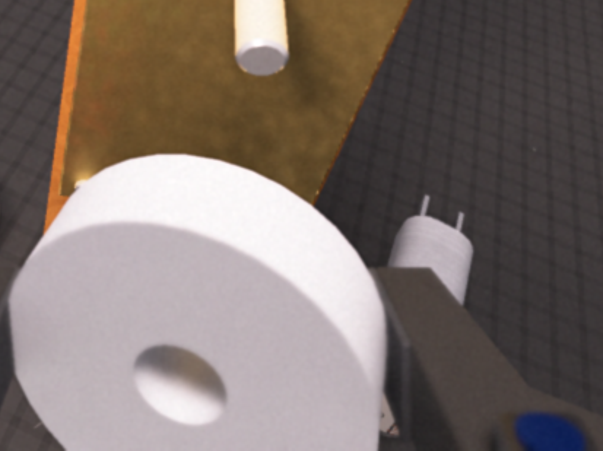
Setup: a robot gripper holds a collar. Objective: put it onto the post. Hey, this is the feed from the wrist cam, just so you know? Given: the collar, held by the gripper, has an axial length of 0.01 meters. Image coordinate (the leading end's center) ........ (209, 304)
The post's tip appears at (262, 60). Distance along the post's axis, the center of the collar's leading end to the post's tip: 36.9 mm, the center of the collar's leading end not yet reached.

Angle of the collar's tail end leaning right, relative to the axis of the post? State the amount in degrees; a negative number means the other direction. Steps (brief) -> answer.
Leading end at (209, 304)
10 mm back along its center line: (179, 383)
If it were straight, that would be at (207, 406)
The difference has a component of 26.6 px left
At about 10.21 px/mm, that's 26.6 / 10.21 = 2.6 mm
Its tail end leans asin(2.6 / 10) = 15° that way, so its leading end points right
Answer: -15
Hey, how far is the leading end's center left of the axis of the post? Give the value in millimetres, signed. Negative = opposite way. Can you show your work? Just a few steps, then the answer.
Leading end at (209, 304), post at (262, 60)
Gap along the axis ≈ 36.9 mm
Pushed straight on, it lands at (212, 49)
Its miss has a component of 49.1 px left
Scale that way ≈ 6.84 px/mm
Offset = 49.1 / 6.84 = 7.2 mm
Answer: 7.2
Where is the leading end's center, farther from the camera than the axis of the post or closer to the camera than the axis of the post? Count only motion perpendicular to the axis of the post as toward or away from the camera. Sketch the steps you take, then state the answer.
Leading end at (209, 304), post at (262, 60)
Gap along the axis ≈ 36.9 mm
Pushed straight on, it lands at (212, 49)
Its miss has a component of 11.1 px closer to the camera
Scale that way ≈ 4.7 px/mm
Offset = 11.1 / 4.7 = 2.4 mm
Answer: closer
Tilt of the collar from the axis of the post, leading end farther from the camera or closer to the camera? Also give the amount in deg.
farther, 18°
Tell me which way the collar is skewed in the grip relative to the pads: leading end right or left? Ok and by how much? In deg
right, 18°
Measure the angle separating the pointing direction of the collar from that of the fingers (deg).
25°
